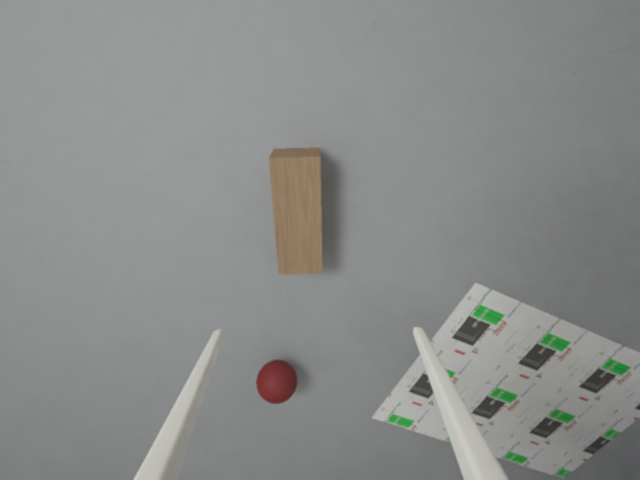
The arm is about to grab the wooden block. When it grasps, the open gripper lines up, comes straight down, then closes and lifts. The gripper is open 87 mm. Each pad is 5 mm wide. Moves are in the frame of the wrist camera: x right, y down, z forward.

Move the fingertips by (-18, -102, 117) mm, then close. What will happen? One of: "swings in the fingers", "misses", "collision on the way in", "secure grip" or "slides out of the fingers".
secure grip
